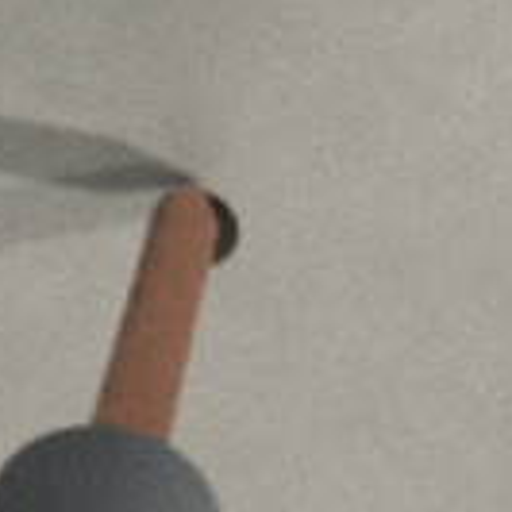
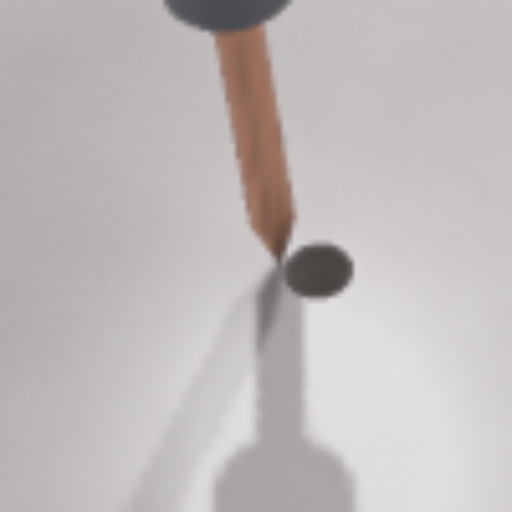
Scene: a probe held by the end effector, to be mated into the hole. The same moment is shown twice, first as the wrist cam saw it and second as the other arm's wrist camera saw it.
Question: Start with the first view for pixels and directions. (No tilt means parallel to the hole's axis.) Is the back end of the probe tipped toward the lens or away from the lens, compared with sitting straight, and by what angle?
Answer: Toward the lens, 2°
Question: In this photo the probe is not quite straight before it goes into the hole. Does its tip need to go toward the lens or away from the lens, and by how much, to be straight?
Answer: Toward the lens, 2°
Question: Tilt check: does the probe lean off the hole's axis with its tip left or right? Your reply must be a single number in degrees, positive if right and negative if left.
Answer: +1
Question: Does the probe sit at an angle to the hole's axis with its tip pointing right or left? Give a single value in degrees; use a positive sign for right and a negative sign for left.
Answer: +1
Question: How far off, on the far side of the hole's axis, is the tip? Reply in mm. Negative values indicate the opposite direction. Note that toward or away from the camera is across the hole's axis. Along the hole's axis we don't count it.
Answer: -3.9
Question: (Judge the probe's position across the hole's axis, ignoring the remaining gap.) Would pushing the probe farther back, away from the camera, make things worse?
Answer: No
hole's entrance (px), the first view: (192, 229)
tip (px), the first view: (195, 182)
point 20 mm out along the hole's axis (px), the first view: (158, 383)
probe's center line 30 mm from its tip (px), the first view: (135, 410)
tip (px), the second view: (279, 261)
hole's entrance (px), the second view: (318, 271)
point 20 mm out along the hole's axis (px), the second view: (305, 141)
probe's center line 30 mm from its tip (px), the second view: (244, 60)
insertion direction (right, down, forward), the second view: [0.05, 0.68, 0.73]
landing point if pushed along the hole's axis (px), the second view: (280, 262)
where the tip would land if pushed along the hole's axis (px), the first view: (196, 181)
